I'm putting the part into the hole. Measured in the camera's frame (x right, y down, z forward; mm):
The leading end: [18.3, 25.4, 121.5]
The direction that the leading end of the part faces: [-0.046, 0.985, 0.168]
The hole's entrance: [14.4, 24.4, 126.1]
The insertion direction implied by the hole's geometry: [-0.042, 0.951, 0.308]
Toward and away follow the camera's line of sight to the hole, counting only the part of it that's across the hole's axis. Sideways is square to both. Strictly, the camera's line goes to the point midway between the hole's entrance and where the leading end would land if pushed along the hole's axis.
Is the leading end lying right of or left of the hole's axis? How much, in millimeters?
Right, 5 mm
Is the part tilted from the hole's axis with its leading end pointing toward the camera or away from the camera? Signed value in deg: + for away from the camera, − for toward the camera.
-8.1
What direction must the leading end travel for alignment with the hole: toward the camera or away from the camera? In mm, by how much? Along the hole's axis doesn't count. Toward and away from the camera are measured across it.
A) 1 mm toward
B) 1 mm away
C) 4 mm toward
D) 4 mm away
D
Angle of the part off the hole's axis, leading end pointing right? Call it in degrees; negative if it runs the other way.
1.2
